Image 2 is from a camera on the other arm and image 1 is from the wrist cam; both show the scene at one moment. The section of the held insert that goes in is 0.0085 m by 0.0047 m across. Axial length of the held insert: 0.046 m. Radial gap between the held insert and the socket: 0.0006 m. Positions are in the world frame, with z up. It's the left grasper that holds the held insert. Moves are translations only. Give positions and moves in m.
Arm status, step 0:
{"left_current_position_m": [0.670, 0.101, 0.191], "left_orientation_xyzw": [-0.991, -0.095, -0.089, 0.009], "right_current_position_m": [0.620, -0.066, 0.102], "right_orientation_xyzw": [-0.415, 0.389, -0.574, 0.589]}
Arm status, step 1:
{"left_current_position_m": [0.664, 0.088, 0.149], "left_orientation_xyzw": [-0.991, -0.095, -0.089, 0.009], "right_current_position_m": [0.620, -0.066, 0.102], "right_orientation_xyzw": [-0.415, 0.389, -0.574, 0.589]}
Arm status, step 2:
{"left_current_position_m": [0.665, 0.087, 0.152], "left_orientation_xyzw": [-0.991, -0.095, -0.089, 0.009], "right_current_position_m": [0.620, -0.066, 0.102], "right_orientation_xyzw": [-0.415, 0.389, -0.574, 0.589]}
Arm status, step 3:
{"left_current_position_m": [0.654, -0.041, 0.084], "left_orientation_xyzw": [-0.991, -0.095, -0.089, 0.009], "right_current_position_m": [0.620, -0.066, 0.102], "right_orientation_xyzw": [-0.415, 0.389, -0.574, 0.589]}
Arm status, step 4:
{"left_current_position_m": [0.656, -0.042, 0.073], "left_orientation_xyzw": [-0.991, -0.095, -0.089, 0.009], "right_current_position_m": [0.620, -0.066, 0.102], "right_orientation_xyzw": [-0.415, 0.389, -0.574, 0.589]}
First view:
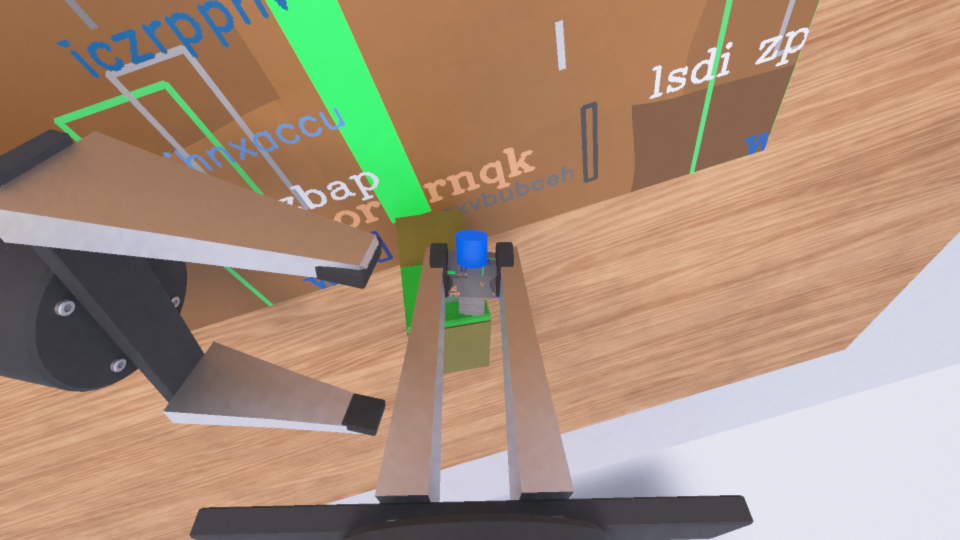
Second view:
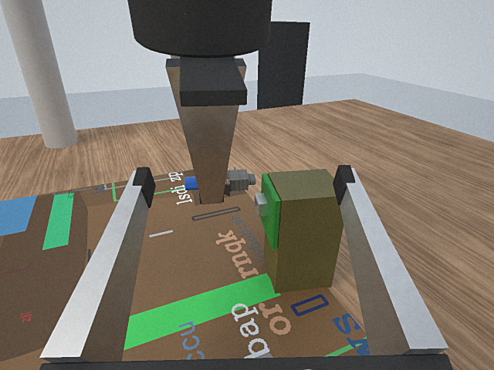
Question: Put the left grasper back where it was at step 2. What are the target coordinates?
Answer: [0.665, 0.087, 0.152]
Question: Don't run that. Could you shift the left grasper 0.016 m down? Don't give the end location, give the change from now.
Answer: [0.000, 0.000, -0.016]
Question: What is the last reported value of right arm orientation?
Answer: [-0.415, 0.389, -0.574, 0.589]
